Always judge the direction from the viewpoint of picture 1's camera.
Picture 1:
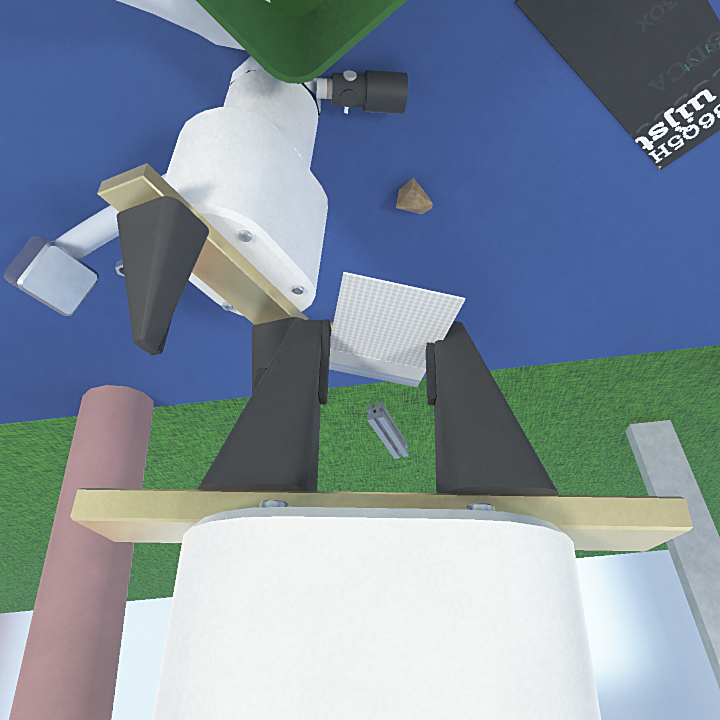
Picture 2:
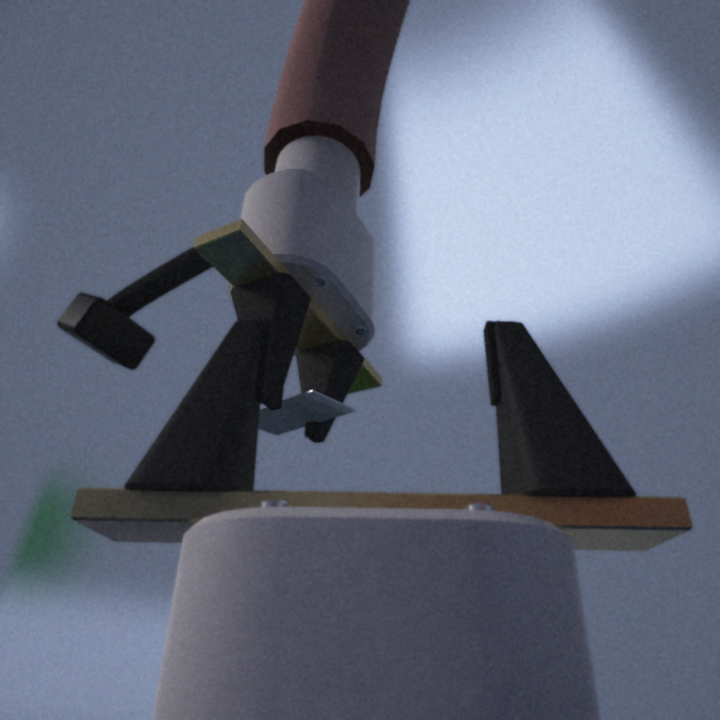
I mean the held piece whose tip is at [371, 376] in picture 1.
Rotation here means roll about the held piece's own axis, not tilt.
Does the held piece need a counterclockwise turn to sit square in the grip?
yes

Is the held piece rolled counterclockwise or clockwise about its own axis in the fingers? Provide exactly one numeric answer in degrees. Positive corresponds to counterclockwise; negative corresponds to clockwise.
-8
